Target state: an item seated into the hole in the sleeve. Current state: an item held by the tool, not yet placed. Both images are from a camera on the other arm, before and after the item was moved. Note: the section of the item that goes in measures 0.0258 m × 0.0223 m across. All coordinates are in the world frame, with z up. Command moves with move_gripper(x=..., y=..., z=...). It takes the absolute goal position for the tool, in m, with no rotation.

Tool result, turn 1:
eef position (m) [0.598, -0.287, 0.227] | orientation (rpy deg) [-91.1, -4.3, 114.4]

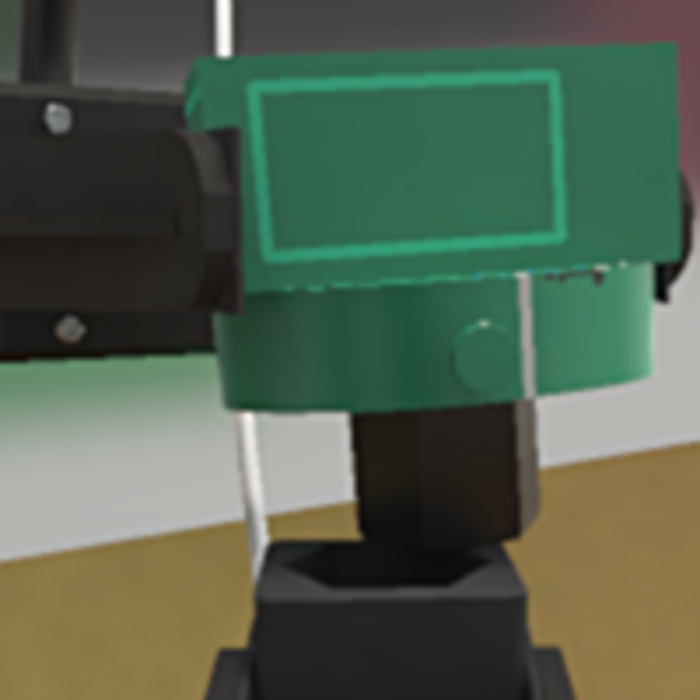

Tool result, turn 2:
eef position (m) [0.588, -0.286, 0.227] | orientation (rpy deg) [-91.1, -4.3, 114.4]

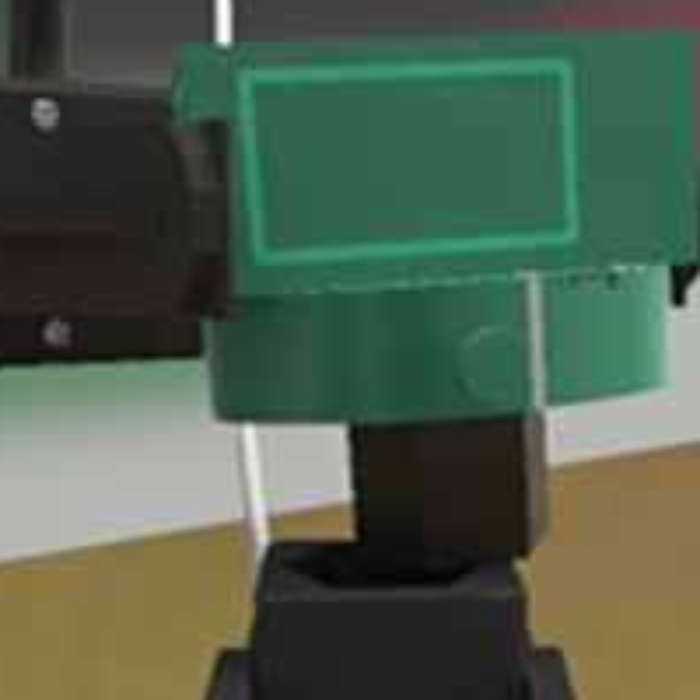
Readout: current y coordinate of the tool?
-0.286 m

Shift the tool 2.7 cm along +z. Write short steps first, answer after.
Now at [0.588, -0.286, 0.227]
Move by [0.000, 0.000, 0.027]
x: 0.588 + 0.000 = 0.588
y: -0.286 + 0.000 = -0.286
z: 0.227 + 0.027 = 0.254
Final answer: move_gripper(x=0.588, y=-0.286, z=0.254)
